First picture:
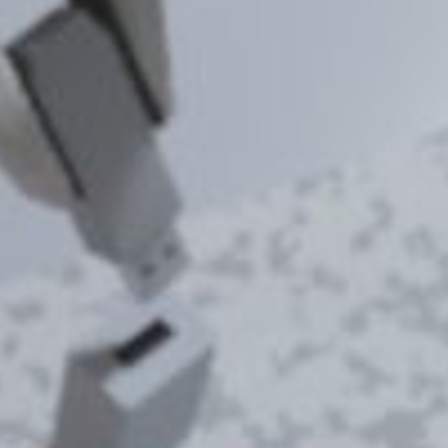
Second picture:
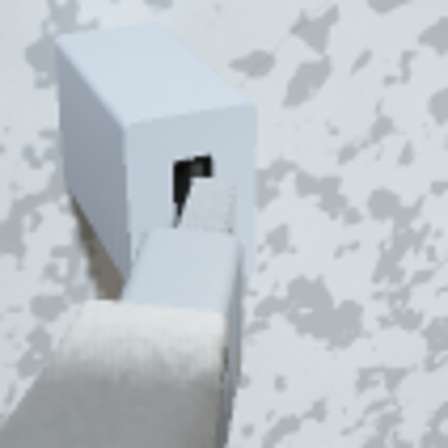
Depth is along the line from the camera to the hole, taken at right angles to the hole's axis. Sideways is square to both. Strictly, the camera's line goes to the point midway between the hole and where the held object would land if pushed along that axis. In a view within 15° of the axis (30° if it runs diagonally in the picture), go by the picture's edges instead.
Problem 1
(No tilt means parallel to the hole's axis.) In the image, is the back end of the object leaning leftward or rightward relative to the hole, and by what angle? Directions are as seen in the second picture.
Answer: Leftward, 31°

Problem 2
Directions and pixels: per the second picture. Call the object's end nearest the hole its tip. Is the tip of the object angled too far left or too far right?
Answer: Too far right

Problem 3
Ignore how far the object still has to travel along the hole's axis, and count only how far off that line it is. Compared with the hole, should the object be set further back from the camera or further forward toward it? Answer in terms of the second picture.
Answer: Further back
